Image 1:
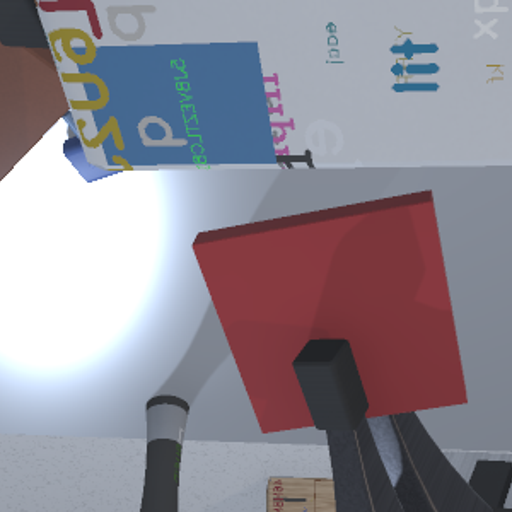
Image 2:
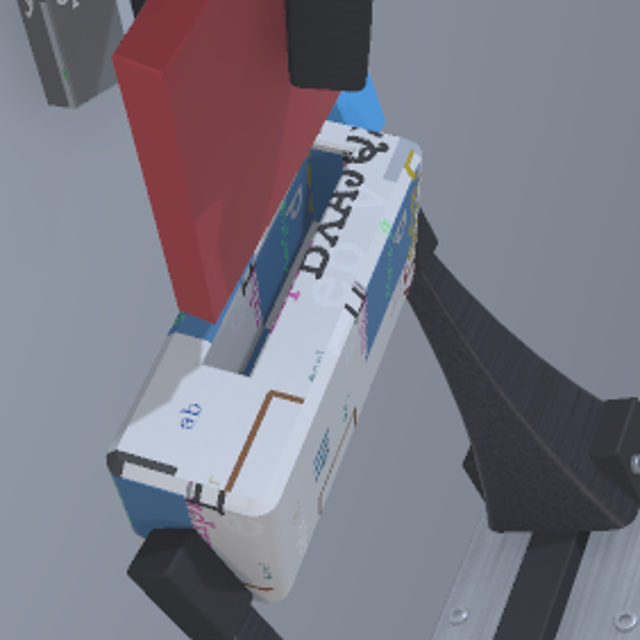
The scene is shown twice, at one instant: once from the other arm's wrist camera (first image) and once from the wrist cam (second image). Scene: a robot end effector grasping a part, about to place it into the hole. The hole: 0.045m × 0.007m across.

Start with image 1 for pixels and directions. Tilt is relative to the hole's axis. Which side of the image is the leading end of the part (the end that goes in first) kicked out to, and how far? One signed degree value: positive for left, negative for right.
7°

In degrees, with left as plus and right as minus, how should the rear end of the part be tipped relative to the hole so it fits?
+7°

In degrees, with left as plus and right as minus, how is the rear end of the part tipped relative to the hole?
-7°

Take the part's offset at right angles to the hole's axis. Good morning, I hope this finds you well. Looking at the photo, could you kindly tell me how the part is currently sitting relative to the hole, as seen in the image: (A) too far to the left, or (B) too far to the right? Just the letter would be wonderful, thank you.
B

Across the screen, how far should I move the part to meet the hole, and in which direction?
2.5 mm to the left

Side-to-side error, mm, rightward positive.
2.5 mm

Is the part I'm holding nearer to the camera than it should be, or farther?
It's nearer than it should be.

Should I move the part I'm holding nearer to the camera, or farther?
I should move it farther.

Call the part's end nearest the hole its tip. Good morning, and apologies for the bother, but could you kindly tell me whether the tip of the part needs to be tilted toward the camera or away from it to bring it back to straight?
Toward

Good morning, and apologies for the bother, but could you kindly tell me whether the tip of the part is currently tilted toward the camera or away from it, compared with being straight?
Away
